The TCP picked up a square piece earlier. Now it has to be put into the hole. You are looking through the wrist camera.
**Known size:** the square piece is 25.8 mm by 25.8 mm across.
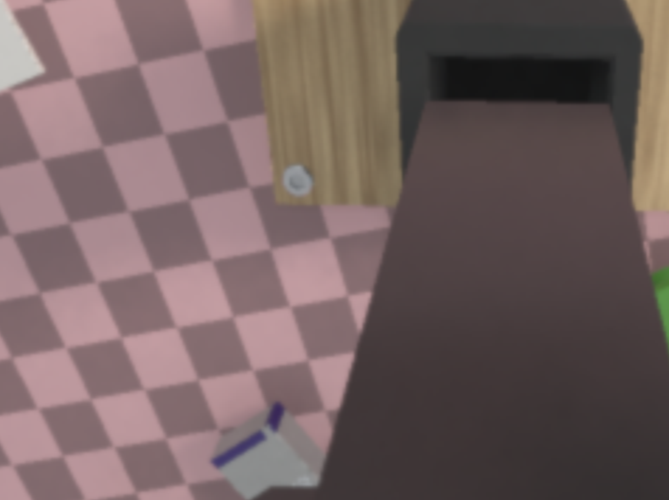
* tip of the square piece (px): x=516, y=194
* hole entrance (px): x=517, y=153
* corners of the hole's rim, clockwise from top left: x=427, y=57, x=610, y=61, x=599, y=240, x=433, y=237
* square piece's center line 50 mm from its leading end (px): x=514, y=340
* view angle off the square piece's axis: 18 deg
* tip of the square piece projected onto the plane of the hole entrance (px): x=516, y=152
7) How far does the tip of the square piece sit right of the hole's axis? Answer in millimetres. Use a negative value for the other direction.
-0.2
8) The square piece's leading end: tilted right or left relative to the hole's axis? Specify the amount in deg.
0 deg
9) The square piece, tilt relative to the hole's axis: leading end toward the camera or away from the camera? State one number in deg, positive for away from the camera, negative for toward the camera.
0
